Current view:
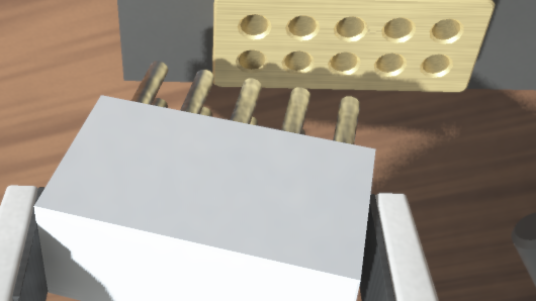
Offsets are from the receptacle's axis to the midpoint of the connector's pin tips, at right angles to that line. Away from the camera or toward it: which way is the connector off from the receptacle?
away
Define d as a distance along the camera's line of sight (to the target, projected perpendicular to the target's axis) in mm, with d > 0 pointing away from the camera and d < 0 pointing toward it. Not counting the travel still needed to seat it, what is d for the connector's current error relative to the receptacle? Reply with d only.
3.5
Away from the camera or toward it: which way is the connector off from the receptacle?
away
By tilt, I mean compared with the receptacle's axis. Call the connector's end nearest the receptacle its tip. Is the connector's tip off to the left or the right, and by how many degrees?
The right, 12°
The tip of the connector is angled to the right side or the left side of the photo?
It is angled to the right side.
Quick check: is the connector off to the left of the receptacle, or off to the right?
It's off to the left.
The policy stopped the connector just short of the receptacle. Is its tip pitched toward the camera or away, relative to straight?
Its tip is pitched away from the camera.
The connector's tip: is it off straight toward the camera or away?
Away, by 10°.
